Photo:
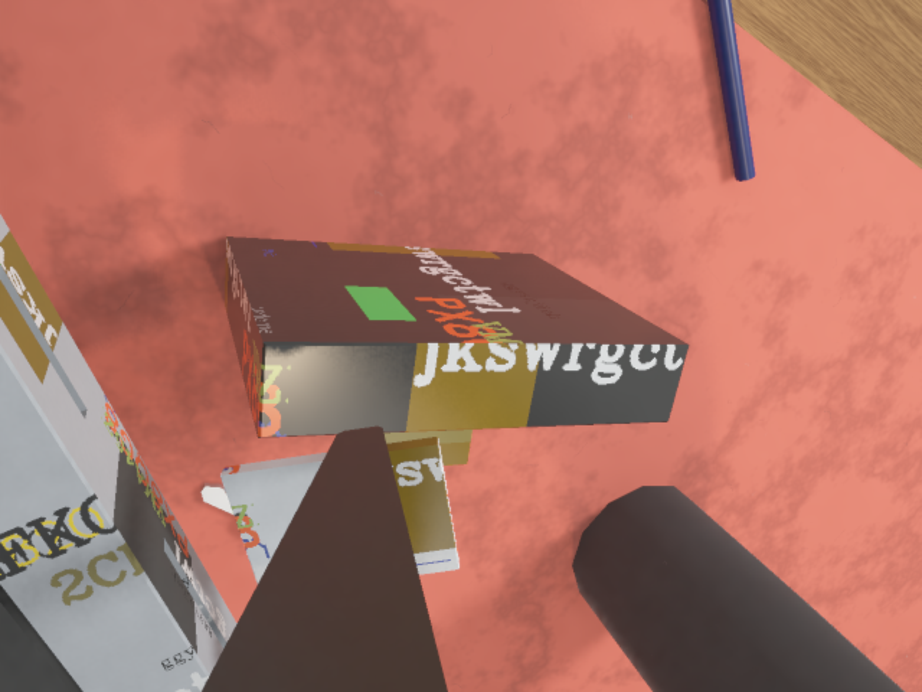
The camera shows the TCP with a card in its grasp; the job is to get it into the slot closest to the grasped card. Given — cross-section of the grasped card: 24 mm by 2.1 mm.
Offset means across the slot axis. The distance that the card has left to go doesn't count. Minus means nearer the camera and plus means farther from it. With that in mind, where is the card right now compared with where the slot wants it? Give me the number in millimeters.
-5.6 mm

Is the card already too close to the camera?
Yes

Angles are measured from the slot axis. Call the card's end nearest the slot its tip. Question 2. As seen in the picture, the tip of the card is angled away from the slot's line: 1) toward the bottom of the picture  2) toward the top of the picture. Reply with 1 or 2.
2

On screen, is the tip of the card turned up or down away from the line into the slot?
up

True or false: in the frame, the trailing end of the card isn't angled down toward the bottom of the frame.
False

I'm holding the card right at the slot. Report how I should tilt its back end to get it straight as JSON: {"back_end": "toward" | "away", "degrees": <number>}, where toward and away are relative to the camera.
{"back_end": "away", "degrees": 9.8}

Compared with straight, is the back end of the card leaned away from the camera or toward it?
Toward the camera

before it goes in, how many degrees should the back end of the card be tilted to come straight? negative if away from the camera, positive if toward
-9.8°

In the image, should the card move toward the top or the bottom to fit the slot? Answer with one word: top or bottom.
bottom
